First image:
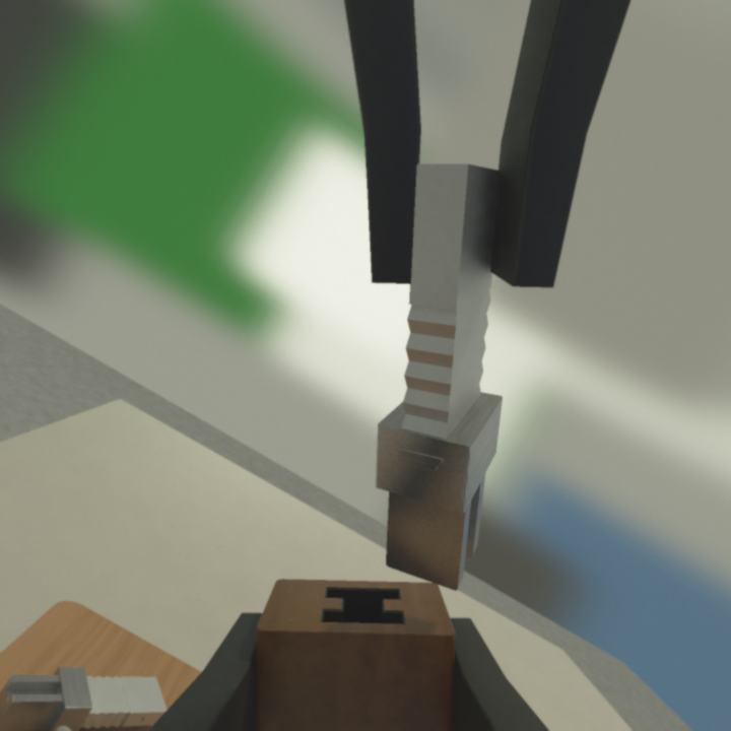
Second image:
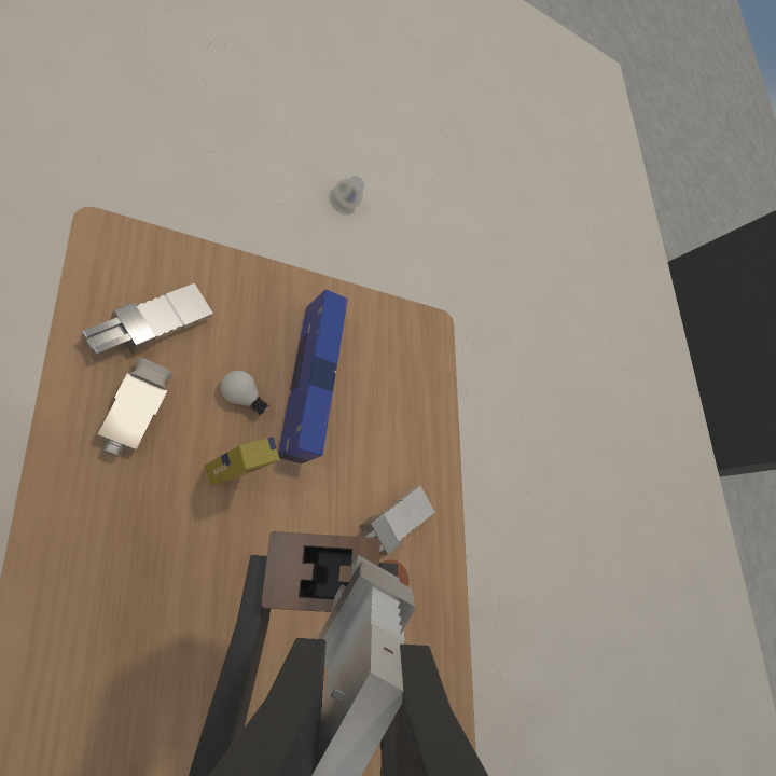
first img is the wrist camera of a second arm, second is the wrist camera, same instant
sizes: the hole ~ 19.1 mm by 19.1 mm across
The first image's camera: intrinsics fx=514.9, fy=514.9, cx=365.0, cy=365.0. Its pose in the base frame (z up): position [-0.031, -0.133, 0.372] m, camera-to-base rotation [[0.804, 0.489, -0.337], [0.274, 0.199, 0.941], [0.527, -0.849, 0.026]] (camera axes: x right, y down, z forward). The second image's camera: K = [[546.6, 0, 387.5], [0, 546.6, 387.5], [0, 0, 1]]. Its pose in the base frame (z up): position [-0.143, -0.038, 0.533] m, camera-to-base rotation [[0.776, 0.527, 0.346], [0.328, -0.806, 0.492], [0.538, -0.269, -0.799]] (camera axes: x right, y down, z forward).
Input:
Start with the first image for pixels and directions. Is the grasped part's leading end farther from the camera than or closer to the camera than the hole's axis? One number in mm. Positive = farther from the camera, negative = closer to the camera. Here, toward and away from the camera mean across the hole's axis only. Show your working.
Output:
Tip at (432,557), hole at (362,604)
Gap along the axis ≈ 13.8 mm
Pushed straight in, it lands at (431,613)
Its miss has a component of 5.1 px closer to the camera
Scale that way ≈ 1.81 px/mm
Offset = 5.1 / 1.81 = 2.8 mm
Answer: -2.8
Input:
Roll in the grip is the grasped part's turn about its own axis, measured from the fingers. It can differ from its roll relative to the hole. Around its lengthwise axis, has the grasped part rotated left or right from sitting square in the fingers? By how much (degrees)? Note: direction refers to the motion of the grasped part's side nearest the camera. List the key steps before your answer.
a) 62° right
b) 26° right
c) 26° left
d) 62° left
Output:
Across its tip, its midline runs from (401,546) to (466,568)
Square in the fingers, that would run from (398,556) to (466,557)
So it's rolled about 26° left
Answer: c
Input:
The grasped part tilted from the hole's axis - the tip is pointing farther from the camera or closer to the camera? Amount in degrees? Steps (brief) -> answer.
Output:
If it were straight, the grasped part would be seen about 71° from end-on
It's seen about 51° from end-on
Its tail end leans 71 - 51 = 20° closer to the camera, so its tip points farther from the camera
Answer: farther, 20°
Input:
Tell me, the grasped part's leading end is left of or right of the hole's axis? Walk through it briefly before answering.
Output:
Tip at (432,557), hole at (362,604)
Gap along the axis ≈ 13.8 mm
Pushed straight in, it lands at (431,613)
Its miss has a component of 68.7 px right
Scale that way ≈ 4.0 px/mm
Offset = 68.7 / 4.0 = 17.2 mm
Answer: right
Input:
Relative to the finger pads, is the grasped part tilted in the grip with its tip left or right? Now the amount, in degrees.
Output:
0°
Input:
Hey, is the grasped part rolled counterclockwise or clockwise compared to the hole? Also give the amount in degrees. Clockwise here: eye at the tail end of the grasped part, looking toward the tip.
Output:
clockwise, 26°
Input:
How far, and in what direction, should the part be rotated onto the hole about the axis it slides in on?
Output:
26 degrees counterclockwise
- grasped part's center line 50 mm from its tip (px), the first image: (448,365)
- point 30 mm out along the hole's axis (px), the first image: (366,485)
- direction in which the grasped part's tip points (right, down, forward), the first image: [-0.02, 0.95, 0.32]
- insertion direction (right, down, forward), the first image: [-0.03, 1.00, -0.02]
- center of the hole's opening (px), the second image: (325,572)
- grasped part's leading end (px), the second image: (367,586)
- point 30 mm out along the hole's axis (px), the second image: (320,571)
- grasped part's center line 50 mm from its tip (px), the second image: (363,649)
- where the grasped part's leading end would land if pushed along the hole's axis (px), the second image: (367,586)
